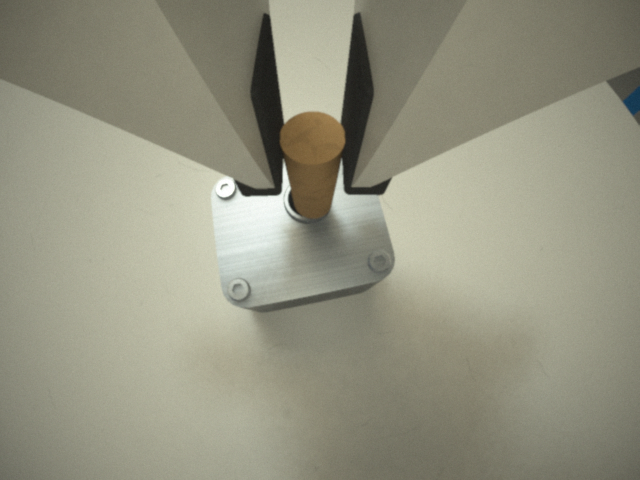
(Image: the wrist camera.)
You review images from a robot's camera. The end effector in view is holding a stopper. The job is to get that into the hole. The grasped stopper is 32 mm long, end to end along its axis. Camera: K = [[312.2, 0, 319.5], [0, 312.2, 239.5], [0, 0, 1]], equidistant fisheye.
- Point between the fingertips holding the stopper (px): (312, 157)
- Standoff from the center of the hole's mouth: 0.0059 m
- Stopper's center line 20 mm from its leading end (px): (312, 166)
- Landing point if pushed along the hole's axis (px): (313, 208)
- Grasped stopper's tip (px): (313, 200)
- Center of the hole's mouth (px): (307, 198)
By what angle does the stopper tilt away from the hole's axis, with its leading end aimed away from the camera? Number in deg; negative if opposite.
0
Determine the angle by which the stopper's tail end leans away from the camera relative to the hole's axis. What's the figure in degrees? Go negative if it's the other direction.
0
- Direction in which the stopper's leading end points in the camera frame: [-0.02, 0.27, 0.96]
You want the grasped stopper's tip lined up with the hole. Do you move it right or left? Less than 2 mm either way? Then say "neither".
neither
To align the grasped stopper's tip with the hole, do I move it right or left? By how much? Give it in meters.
0.0016 m left
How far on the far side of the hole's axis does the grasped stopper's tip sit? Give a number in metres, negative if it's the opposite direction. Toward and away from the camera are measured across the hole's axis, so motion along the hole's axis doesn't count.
-0.0034
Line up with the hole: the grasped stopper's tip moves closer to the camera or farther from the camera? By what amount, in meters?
0.0034 m farther
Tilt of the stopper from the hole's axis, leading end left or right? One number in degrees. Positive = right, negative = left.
0
